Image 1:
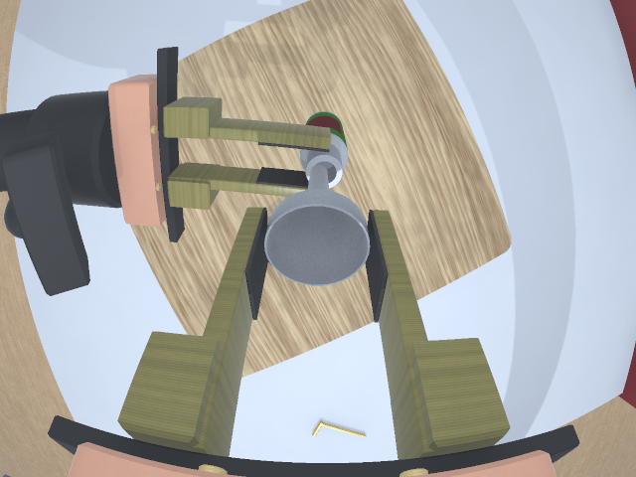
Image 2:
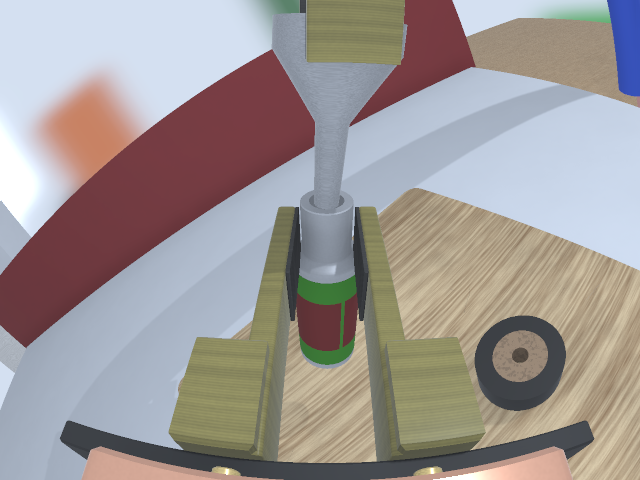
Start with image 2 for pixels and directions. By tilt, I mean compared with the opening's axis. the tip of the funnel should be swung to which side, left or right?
right

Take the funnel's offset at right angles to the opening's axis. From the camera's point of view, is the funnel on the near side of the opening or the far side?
The near side.

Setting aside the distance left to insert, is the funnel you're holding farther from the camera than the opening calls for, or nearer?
Nearer

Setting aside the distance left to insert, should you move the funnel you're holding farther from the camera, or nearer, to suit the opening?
Farther
